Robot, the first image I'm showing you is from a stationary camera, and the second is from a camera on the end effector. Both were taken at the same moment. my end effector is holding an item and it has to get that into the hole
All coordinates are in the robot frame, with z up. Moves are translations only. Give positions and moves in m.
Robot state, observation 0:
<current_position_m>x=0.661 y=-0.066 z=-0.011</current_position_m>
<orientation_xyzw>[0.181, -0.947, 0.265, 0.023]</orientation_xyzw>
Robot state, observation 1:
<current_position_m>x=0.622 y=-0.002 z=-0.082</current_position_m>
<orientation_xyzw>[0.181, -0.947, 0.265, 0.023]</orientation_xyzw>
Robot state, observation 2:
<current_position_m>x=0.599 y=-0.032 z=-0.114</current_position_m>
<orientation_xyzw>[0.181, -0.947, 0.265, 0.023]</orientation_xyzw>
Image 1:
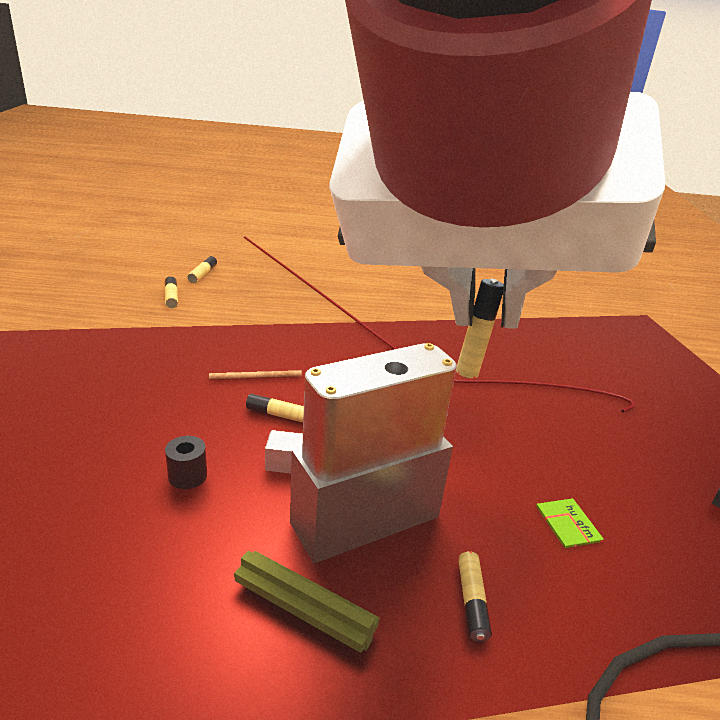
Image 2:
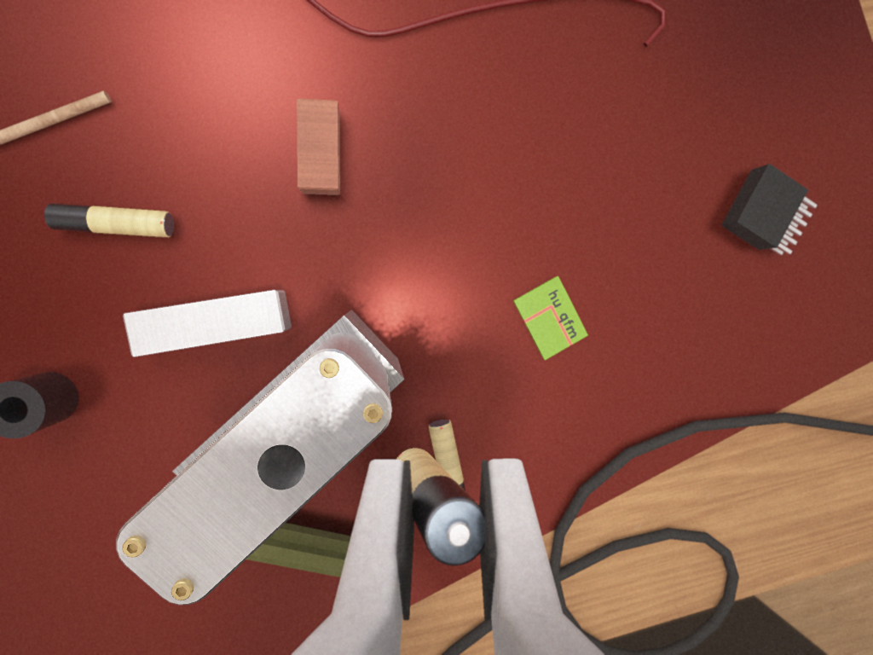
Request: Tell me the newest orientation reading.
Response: [0.181, -0.947, 0.265, 0.023]
